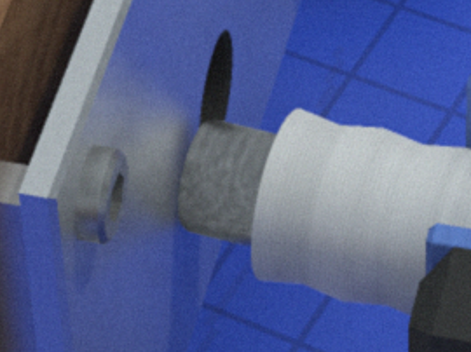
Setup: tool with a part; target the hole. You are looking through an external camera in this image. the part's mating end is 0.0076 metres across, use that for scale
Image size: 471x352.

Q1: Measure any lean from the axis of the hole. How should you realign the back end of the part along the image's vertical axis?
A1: Tilt it up
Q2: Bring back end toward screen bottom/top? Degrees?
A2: Toward screen top, 4°
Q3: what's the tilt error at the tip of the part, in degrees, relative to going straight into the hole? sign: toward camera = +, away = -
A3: -5°
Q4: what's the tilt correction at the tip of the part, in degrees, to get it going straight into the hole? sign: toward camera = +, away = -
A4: +5°
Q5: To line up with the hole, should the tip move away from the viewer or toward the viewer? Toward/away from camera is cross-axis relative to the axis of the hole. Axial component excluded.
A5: away
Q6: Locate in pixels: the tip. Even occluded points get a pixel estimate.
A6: (197, 174)
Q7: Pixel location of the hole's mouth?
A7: (216, 97)
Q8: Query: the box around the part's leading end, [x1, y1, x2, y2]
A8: [176, 118, 217, 230]
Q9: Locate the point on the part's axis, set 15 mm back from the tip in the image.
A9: (419, 228)
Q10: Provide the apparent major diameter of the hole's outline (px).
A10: 127 px
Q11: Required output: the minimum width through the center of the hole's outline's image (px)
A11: 25 px
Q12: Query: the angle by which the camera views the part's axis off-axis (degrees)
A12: 74 degrees
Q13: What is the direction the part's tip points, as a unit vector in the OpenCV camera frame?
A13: [-0.90, -0.19, 0.39]
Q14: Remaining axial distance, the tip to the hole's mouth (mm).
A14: 0.5 mm
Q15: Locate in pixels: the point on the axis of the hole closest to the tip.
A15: (223, 99)
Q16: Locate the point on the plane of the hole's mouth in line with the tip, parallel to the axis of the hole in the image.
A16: (189, 172)
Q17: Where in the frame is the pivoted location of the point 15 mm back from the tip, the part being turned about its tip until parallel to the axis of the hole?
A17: (425, 213)
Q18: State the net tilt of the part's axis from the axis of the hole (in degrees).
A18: 6 degrees
